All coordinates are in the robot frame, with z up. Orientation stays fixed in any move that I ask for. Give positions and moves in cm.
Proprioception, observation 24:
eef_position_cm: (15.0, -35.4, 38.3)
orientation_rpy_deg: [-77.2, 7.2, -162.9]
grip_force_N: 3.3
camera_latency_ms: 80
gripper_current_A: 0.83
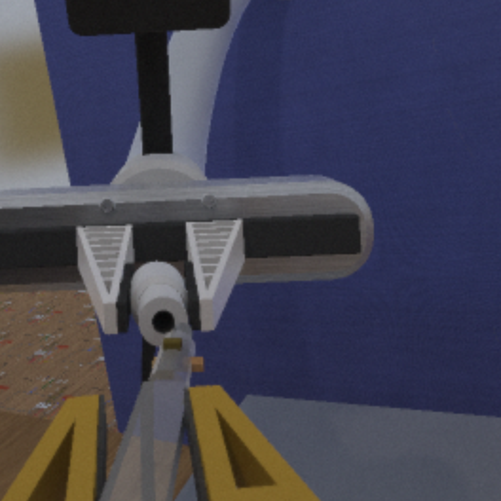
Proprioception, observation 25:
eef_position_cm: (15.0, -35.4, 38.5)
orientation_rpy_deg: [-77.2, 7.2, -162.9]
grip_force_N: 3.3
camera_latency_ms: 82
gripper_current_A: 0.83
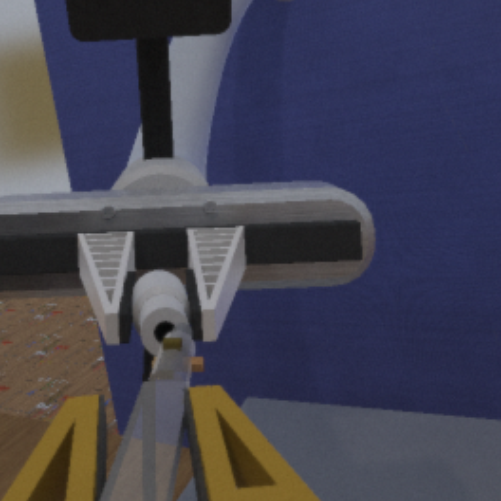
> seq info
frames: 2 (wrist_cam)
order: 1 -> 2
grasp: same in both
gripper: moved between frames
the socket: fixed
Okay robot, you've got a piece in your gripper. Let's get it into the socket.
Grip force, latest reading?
3.3 N
